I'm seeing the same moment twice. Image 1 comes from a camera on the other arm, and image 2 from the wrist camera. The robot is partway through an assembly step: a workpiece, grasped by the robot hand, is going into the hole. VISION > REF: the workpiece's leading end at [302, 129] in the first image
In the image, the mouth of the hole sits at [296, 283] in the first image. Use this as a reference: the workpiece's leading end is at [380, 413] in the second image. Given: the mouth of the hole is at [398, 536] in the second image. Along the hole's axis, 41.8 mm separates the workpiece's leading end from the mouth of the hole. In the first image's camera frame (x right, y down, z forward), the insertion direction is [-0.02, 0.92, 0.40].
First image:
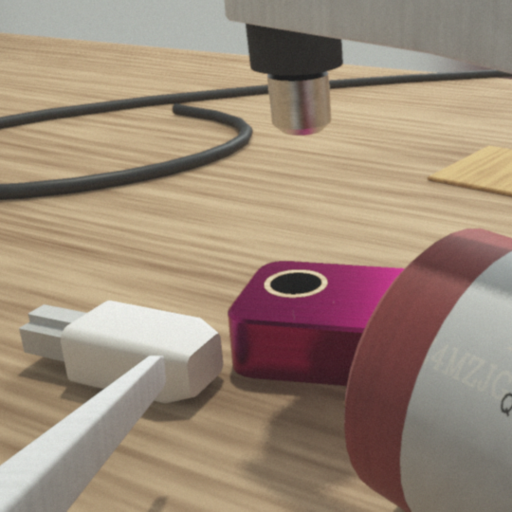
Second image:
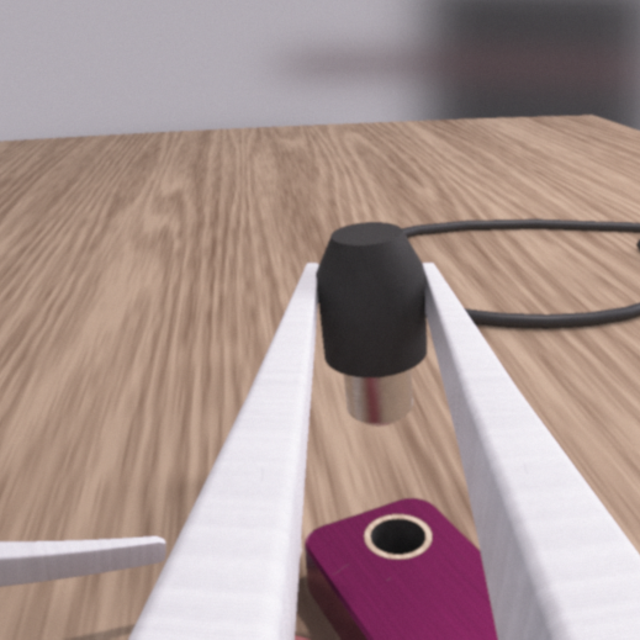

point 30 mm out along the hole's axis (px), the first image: [290, 169]
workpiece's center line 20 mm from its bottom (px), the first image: [294, 35]
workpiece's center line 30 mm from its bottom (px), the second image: [369, 273]
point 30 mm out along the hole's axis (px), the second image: [401, 436]
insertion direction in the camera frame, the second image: [0.02, 0.97, 0.22]
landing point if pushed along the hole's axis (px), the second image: [378, 561]
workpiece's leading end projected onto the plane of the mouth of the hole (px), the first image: [309, 299]
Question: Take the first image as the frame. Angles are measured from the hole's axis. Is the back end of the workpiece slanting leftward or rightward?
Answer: It slants leftward.
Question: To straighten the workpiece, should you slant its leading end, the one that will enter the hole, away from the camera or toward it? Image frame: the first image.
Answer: toward
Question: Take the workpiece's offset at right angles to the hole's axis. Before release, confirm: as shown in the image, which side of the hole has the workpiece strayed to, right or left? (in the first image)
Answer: Right
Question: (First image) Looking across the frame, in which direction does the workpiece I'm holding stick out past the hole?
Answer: To the right.
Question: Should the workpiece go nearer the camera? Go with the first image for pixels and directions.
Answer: No
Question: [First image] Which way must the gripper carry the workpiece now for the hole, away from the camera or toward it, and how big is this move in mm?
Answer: Away from the camera, 9 mm.
